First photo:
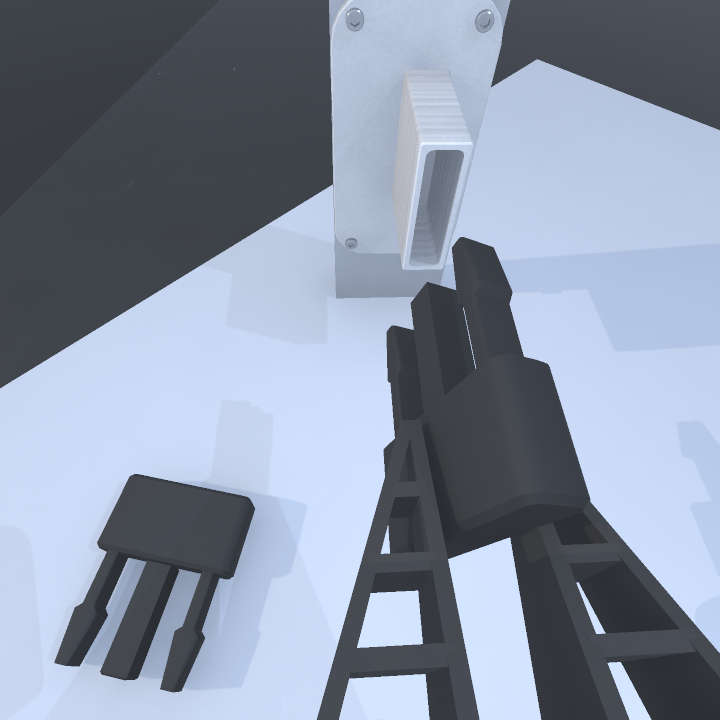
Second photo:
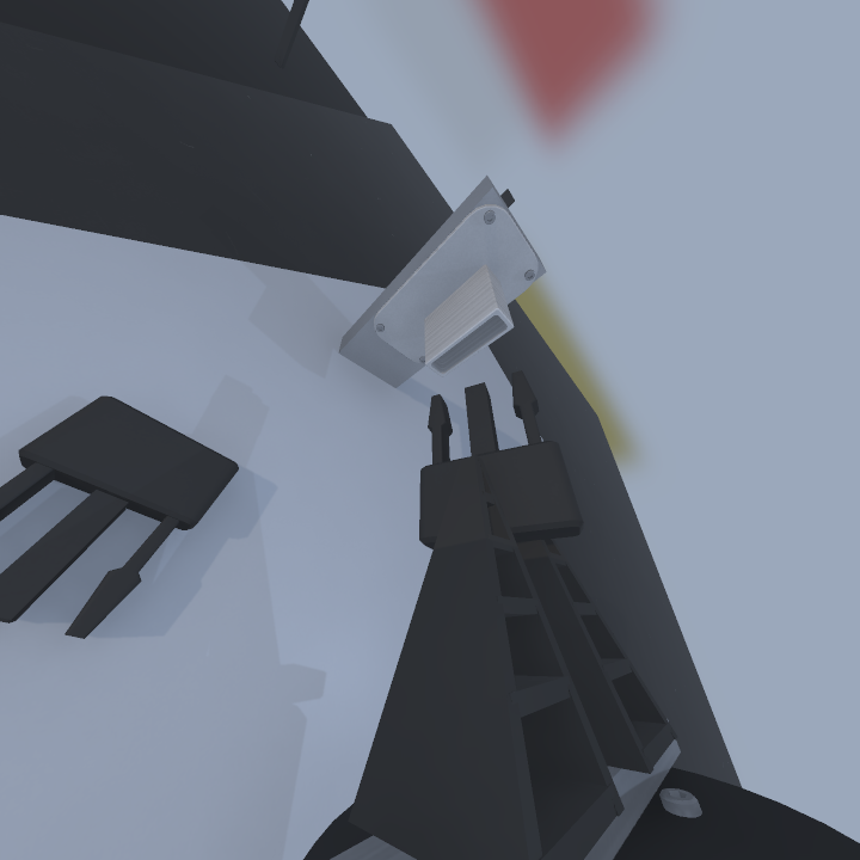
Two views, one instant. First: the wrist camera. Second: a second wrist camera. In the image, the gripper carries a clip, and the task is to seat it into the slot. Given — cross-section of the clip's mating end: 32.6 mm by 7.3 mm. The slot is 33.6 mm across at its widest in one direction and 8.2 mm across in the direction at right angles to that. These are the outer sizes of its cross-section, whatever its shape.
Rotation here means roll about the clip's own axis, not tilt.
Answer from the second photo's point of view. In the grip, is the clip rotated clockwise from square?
Yes
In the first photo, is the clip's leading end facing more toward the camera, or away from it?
Away
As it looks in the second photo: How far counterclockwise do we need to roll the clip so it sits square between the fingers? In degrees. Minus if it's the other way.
21.6
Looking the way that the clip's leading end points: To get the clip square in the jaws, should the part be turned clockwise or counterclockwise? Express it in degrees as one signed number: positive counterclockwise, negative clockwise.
21.6
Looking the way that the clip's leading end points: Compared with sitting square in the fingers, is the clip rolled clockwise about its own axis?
Yes
